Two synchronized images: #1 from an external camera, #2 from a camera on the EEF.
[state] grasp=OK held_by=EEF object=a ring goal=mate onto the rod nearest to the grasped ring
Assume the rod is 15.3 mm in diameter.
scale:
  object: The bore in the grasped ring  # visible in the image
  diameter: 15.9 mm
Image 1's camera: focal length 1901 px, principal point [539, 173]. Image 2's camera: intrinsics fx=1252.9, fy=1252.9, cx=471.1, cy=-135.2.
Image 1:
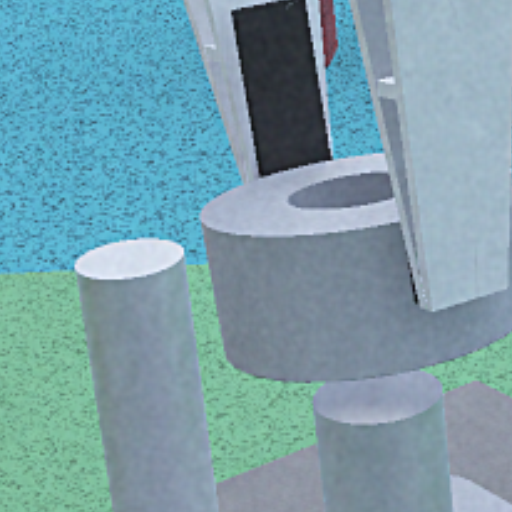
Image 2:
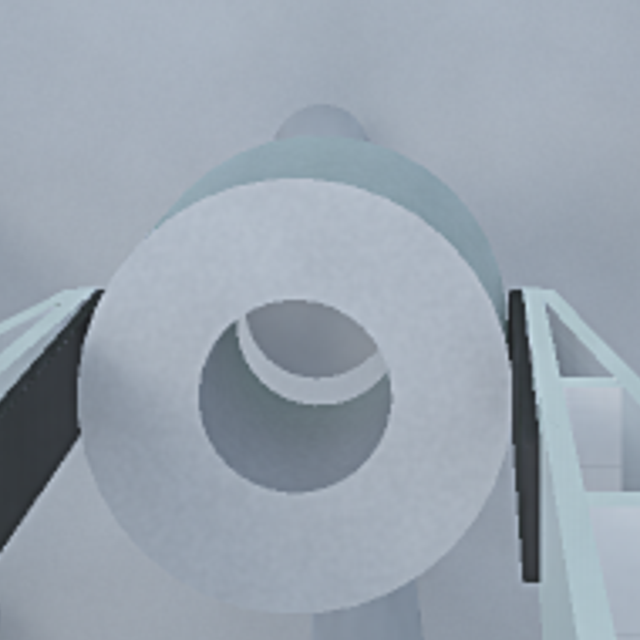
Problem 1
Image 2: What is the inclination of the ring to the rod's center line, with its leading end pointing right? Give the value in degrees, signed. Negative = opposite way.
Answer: 6.9

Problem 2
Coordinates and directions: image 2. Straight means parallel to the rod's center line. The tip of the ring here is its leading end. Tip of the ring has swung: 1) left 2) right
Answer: 2

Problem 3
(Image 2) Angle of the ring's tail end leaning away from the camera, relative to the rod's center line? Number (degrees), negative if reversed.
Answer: 0.3

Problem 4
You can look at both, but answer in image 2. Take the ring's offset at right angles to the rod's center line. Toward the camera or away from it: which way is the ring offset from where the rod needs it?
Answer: Toward

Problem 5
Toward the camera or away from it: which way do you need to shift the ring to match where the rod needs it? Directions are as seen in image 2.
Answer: Away
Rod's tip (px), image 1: [377, 394]
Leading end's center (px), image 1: [378, 327]
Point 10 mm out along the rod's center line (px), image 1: [369, 316]
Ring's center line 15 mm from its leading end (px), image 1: [358, 204]
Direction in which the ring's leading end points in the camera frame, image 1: [0.13, 0.96, 0.24]
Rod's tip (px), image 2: [321, 303]
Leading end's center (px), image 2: [319, 322]
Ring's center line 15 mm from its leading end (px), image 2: [298, 387]
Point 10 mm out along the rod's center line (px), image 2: [321, 339]
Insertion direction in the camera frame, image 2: [-0.12, 0.00, 0.99]
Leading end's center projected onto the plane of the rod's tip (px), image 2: [319, 293]
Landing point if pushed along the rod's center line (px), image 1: [384, 391]
